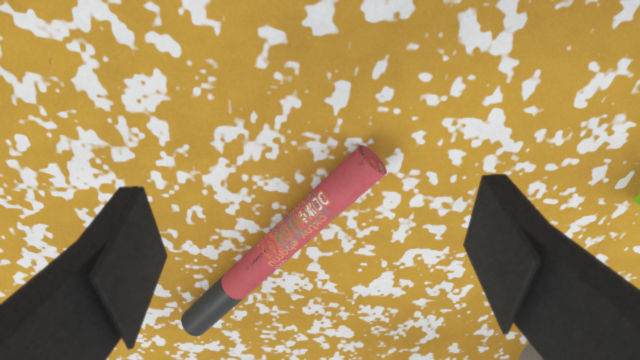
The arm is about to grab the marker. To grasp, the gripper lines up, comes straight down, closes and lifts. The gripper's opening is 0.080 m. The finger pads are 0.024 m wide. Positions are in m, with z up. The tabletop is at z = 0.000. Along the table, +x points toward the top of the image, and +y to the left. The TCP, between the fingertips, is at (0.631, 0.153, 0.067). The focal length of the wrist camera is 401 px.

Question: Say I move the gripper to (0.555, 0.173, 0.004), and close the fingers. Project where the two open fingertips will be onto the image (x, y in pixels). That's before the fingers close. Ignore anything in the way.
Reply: (190, 252) and (352, 246)

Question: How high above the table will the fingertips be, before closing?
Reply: 0.004 m

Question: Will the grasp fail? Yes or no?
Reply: No
